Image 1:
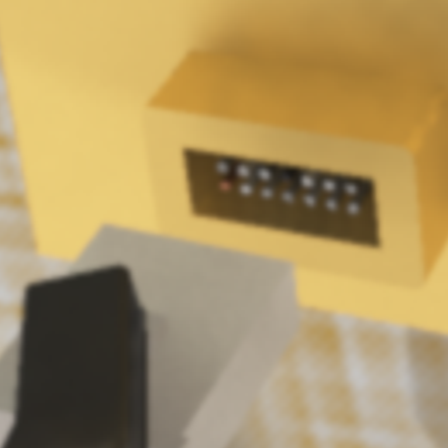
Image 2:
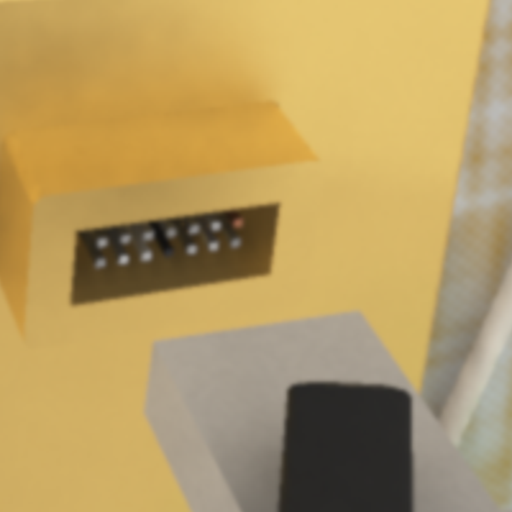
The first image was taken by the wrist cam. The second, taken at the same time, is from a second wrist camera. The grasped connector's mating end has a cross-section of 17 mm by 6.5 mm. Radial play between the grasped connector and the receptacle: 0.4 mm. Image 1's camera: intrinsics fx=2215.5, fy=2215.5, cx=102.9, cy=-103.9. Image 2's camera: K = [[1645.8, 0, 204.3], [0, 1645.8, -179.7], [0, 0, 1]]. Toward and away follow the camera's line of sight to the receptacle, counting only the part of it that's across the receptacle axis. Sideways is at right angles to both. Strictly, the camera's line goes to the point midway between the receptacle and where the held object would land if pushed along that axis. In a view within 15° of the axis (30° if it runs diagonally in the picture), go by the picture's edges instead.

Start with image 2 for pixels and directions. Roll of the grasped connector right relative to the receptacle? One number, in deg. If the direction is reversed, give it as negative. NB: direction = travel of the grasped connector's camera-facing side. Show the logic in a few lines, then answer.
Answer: Across its leading end, its midline runs from (147, 374) to (351, 342)
Matched to the receptacle, that would run from (146, 376) to (352, 340)
So it's rolled about 1° right
Final answer: 1
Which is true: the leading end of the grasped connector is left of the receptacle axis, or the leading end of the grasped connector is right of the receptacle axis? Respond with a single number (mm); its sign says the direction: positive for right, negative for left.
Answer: 1.0
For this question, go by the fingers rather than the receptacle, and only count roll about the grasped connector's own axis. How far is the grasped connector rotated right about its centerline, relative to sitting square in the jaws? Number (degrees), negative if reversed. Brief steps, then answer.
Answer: Across its leading end, its midline runs from (147, 374) to (351, 342)
Square in the fingers, that would run from (146, 388) to (353, 328)
So it's rolled about 9° right
Final answer: 9
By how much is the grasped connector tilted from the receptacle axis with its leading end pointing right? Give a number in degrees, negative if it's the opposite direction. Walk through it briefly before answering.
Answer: Leading end at (251, 358)
10 mm back along its center line: (305, 449)
If it were straight, that would be at (305, 449)
The difference has a component of 0.1 px left
At about 14.26 px/mm, that's 0.1 / 14.26 = 0.0 mm
Its tail end leans asin(0.0 / 10) = 0° that way
Final answer: 0
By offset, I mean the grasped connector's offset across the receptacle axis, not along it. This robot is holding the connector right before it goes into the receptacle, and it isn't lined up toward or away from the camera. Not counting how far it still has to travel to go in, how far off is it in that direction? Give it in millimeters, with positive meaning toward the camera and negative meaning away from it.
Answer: -1.6 mm
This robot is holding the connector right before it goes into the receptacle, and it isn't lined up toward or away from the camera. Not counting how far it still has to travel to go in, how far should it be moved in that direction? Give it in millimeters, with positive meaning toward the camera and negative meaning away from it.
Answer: +1.6 mm
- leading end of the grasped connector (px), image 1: (202, 272)
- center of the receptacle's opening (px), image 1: (280, 197)
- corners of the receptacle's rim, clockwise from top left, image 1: (182, 147), (374, 178), (381, 249), (192, 215)
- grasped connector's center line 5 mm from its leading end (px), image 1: (176, 308)
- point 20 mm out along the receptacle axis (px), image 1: (183, 340)
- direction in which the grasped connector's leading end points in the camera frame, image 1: [0.45, -0.46, 0.77]
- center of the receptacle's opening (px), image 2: (176, 253)
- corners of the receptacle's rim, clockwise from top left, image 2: (76, 230), (280, 202), (270, 274), (69, 306)
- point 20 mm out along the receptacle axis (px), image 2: (272, 418)
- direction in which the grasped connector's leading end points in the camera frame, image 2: [-0.36, -0.37, 0.86]
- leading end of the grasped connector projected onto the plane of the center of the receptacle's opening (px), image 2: (194, 259)
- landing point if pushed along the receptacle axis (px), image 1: (261, 185)
